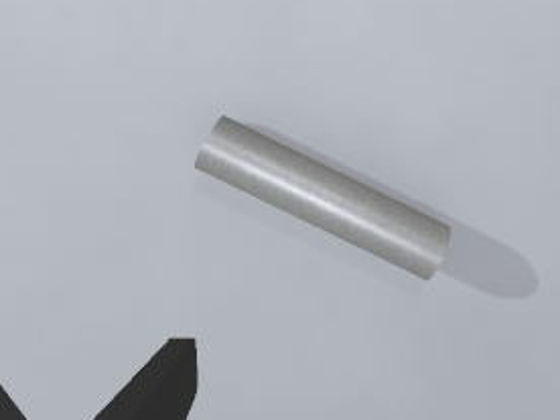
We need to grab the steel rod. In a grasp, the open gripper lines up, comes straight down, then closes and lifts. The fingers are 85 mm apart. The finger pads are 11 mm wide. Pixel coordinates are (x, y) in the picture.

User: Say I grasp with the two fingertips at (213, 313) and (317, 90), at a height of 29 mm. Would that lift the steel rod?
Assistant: No
